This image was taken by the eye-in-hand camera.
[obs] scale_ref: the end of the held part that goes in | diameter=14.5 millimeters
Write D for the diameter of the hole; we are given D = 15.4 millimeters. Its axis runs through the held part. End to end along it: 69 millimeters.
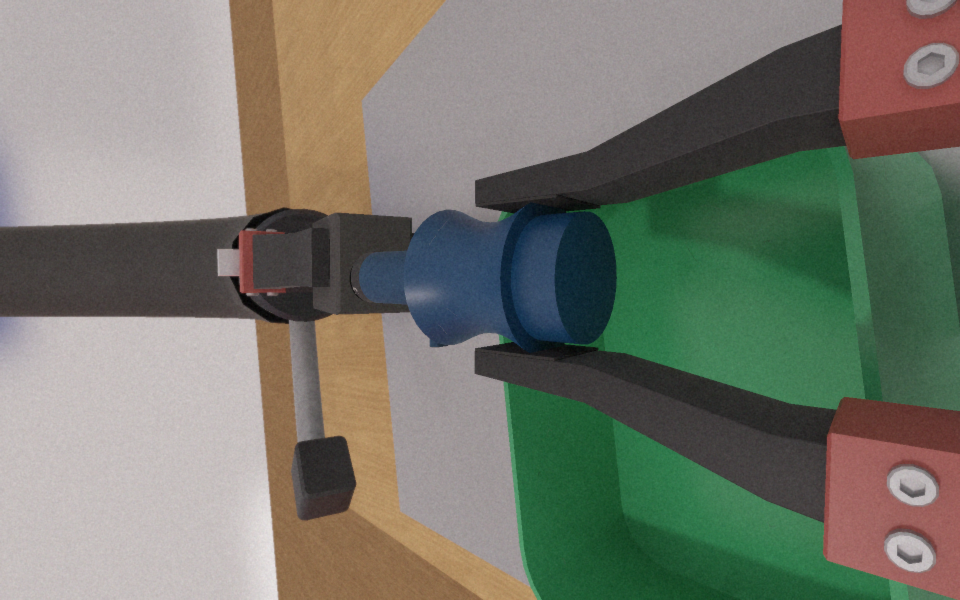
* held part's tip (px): (370, 277)
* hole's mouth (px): (373, 278)
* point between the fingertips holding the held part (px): (501, 278)
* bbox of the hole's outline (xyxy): [349, 254, 396, 302]
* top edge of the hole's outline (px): (373, 254)
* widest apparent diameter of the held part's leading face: 48 px
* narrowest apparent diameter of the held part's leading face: 38 px
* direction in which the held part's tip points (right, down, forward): [-0.77, -0.03, 0.63]
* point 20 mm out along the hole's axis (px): (394, 279)
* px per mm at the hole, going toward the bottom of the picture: 3.1
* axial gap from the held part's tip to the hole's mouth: 14.4 mm
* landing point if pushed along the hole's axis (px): (357, 277)

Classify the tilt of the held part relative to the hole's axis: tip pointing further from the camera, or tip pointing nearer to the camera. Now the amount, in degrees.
nearer, 21°

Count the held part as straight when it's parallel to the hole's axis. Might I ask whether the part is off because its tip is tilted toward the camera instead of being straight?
Yes

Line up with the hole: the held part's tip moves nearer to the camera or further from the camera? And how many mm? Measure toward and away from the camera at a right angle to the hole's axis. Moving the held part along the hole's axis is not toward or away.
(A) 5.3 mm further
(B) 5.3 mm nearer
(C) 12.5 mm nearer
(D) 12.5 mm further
A

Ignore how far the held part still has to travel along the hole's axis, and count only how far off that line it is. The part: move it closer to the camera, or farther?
Farther
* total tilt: 21°
